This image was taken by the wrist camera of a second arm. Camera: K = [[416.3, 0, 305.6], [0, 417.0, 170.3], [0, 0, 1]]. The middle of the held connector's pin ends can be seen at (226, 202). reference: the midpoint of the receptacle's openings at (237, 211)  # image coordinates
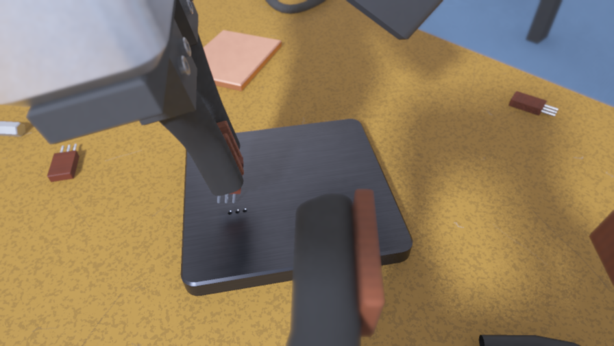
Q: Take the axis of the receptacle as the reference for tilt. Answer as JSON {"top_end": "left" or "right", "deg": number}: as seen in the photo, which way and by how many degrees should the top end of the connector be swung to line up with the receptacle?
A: {"top_end": "left", "deg": 12}
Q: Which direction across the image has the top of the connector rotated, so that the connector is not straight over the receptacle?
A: Right
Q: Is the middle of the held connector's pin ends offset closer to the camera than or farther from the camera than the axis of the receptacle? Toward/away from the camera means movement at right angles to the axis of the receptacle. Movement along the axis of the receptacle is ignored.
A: Farther
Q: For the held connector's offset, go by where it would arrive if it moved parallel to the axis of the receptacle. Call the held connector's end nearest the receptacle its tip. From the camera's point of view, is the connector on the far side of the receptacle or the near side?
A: The far side
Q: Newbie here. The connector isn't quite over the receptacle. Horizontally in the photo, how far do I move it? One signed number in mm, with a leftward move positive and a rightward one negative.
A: -3.0 mm
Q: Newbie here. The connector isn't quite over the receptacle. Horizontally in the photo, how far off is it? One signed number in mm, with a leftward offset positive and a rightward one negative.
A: +3.0 mm
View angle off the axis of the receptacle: 41 degrees
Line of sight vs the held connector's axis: 42 degrees
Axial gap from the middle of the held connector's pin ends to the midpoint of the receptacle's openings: 2.3 mm
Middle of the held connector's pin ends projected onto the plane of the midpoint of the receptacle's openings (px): (227, 206)
